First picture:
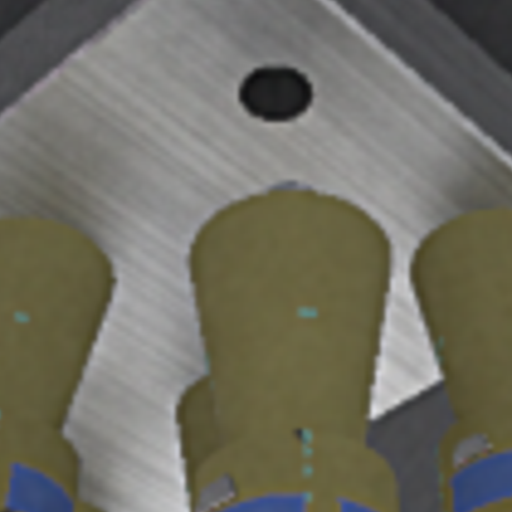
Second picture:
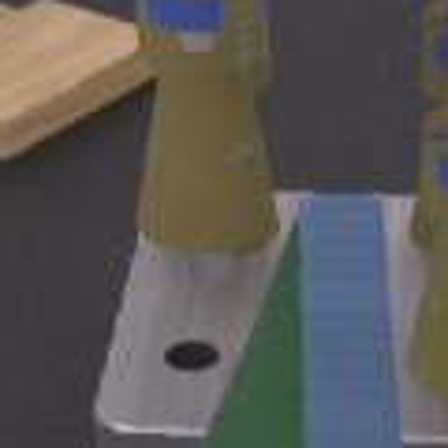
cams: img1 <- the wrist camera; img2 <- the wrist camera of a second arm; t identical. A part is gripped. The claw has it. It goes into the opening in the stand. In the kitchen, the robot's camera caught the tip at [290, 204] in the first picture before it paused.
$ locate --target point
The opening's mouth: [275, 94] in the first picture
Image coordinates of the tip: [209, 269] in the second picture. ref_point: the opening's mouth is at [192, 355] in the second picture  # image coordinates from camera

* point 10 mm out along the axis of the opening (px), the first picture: [274, 160]
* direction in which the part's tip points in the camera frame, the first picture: [-0.02, -0.69, 0.73]
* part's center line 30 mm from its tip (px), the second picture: [203, 70]
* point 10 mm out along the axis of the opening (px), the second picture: [190, 294]
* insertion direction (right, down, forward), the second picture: [0.00, 0.89, 0.45]
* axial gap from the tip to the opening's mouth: 11 mm
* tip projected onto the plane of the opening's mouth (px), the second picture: [211, 338]
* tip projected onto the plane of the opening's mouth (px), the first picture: [290, 129]

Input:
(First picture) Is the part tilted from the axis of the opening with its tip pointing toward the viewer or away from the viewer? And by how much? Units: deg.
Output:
0 degrees

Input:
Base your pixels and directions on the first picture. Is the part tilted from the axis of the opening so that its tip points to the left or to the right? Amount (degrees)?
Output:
left, 1 degree

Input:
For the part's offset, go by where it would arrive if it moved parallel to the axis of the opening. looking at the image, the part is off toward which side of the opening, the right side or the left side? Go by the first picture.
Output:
the right side

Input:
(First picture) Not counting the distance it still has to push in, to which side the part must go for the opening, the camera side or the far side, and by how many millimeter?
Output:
To the camera side, 5 mm.
